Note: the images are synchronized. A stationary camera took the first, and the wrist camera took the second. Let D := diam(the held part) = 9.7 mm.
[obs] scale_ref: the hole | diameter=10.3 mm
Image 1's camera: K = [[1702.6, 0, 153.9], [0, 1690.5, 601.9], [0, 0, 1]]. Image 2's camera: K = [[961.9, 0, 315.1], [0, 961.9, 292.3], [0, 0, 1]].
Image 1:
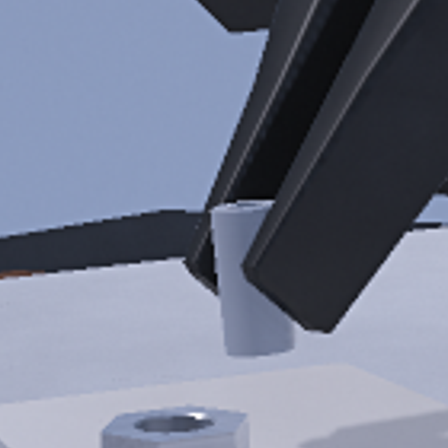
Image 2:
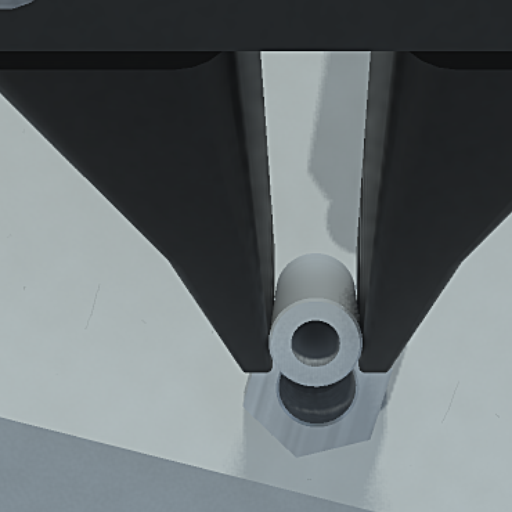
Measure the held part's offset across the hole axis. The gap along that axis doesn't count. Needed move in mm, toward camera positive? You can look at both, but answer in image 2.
-14.9 mm
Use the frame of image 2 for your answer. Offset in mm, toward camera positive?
14.9 mm
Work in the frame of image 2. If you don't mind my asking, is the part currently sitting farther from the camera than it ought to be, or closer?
closer
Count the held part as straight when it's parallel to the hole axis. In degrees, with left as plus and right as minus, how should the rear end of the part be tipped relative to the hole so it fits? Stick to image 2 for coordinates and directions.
-2°
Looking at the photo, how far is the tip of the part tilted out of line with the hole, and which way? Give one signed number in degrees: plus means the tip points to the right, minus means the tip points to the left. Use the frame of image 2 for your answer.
2°
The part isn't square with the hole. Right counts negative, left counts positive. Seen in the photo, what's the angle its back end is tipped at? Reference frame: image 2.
2°
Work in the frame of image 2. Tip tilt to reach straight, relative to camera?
3° away from the camera.
